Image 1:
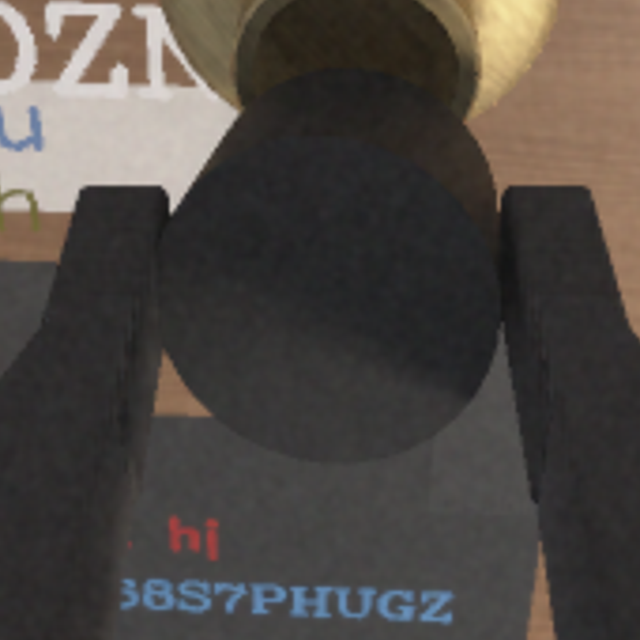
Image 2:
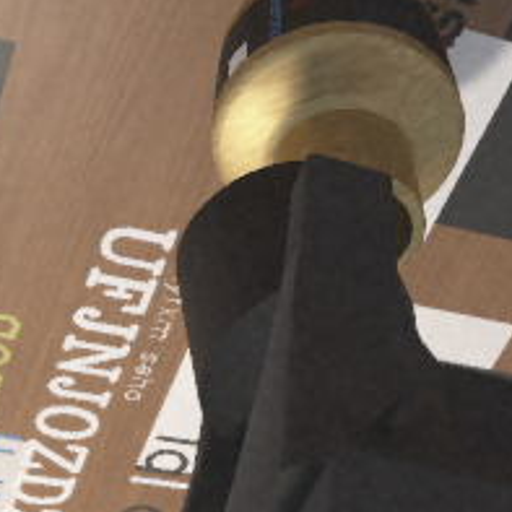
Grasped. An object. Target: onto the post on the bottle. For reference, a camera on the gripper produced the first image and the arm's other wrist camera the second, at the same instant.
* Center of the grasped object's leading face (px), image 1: [350, 208]
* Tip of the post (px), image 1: [355, 75]
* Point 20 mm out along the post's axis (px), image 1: [351, 188]
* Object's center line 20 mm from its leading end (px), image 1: [326, 294]
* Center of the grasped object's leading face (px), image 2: [272, 239]
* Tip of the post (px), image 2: [349, 234]
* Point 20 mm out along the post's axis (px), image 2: [360, 343]
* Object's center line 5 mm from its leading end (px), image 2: [280, 264]
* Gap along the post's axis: 4.6 mm
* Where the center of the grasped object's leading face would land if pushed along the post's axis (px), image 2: [273, 217]
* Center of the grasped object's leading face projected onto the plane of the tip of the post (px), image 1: [351, 182]
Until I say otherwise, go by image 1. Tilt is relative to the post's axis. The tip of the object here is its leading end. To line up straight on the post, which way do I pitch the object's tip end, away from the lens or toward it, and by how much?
Toward the lens, 14.4°
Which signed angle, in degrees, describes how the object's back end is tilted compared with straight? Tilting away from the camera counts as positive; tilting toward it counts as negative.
-14.4°
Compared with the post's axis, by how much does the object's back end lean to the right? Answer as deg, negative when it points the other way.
-5.9
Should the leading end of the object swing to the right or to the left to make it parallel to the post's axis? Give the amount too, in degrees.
Left, 5.9°
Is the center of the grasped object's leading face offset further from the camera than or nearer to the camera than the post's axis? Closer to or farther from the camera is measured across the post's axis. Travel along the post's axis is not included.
Further
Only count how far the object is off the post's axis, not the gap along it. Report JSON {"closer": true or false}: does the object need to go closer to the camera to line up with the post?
{"closer": true}
